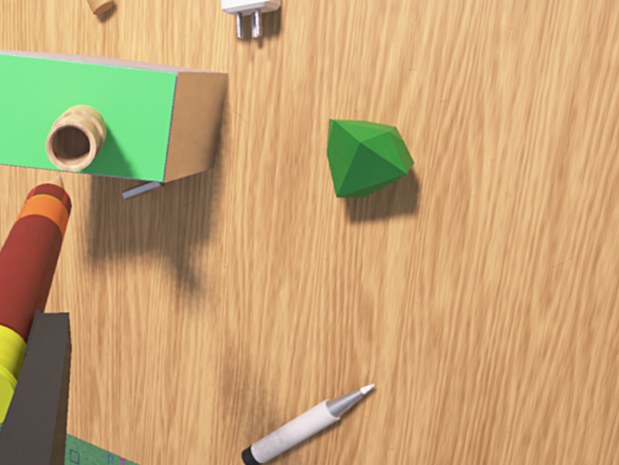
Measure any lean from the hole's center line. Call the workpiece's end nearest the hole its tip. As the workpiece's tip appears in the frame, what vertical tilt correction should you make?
Tip tilted down
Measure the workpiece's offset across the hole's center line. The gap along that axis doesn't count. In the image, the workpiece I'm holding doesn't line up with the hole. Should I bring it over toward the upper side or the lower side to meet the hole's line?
upper
